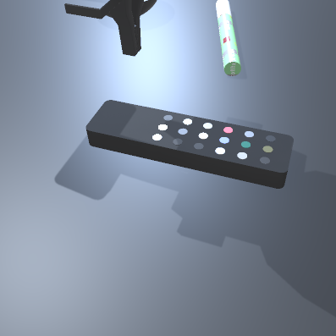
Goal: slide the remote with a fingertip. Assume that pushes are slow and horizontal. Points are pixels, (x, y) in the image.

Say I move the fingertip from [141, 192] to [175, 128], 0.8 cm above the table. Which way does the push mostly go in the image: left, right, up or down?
up

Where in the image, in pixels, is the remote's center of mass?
[187, 140]

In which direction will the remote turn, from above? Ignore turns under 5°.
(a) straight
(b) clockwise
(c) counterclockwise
b
